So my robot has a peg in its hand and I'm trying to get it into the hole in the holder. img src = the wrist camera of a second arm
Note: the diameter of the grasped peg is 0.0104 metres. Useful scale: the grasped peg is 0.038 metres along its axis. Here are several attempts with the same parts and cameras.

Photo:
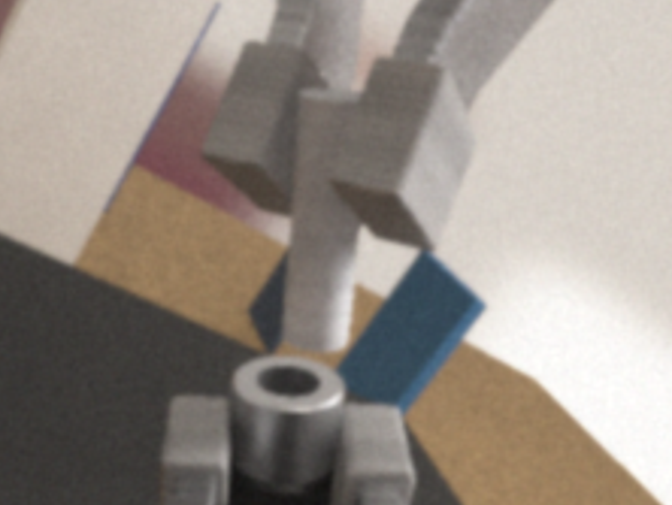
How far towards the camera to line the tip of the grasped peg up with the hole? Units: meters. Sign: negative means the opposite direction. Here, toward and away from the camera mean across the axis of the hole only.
-0.002

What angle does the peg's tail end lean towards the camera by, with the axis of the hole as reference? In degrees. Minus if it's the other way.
0

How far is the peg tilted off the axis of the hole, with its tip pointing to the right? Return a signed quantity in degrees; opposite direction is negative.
0

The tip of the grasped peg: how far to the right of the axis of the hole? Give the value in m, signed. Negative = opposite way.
0.004

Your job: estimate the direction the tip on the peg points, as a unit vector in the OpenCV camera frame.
[-0.04, 0.89, 0.46]

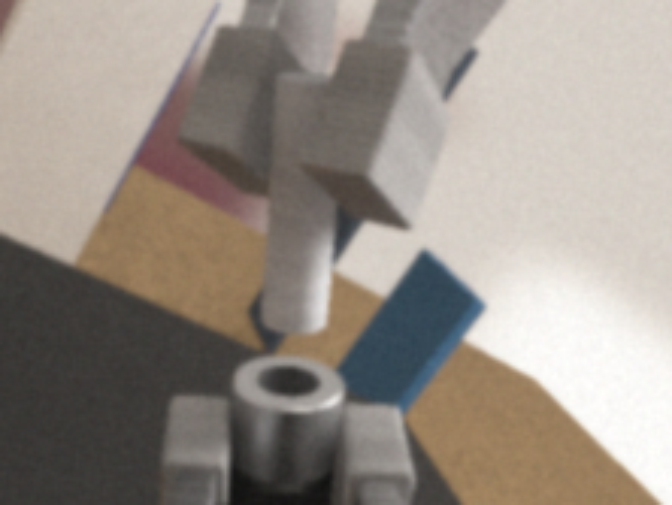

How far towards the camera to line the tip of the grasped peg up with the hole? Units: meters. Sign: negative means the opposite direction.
0.000

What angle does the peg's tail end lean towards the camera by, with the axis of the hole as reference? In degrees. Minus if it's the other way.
0

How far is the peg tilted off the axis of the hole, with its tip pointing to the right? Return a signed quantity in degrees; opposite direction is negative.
0

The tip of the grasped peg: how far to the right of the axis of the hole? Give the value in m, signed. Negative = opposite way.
0.000

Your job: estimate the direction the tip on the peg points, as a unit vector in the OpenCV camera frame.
[-0.04, 0.89, 0.46]
